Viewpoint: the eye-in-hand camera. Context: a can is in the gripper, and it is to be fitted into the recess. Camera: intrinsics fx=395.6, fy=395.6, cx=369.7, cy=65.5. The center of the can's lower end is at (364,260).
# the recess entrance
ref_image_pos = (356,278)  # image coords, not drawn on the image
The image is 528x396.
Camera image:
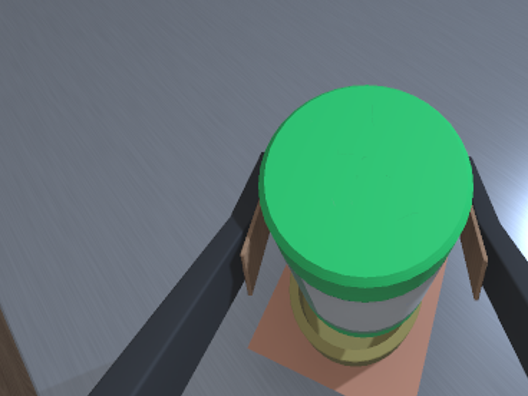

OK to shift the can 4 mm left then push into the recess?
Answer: Yes. It's already straight, so go ahead.
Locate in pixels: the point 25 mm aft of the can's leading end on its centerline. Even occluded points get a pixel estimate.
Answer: (364,245)
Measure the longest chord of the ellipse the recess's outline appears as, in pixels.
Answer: 130
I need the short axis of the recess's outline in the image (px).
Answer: 116
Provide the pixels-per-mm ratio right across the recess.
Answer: 1.7
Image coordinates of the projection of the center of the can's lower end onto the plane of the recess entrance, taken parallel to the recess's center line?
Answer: (363,279)
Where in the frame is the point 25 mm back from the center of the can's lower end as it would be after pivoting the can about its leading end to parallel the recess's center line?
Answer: (364,245)
